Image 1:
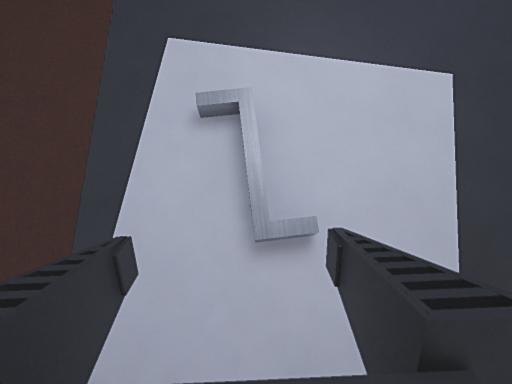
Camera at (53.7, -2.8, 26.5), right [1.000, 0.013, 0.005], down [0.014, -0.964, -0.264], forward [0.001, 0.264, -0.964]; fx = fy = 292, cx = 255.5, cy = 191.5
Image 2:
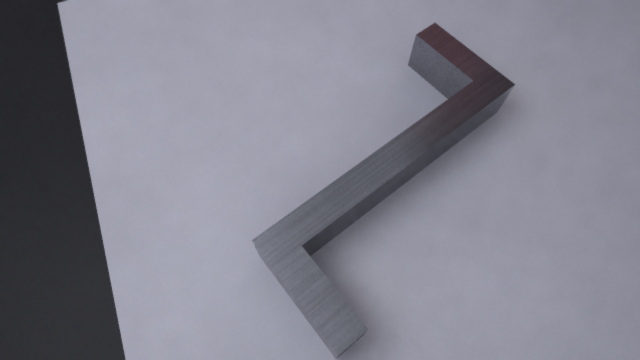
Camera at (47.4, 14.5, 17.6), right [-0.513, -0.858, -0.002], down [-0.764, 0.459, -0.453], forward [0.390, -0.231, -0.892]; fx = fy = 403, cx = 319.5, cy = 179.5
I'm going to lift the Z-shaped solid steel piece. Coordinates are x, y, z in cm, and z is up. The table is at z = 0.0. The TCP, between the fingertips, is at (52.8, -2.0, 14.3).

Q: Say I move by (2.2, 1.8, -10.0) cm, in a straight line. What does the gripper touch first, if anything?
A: Nothing

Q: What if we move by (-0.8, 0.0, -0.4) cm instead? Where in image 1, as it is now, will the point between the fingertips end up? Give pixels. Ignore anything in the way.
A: (213, 251)

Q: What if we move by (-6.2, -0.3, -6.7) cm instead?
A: (140, 262)

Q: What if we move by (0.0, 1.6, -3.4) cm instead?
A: (237, 224)

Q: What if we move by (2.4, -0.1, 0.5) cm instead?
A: (290, 255)

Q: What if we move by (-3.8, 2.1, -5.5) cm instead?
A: (177, 221)

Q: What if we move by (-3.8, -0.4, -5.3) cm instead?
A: (172, 263)

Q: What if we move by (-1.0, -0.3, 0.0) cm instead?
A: (206, 257)

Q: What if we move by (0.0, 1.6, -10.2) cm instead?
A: (242, 239)
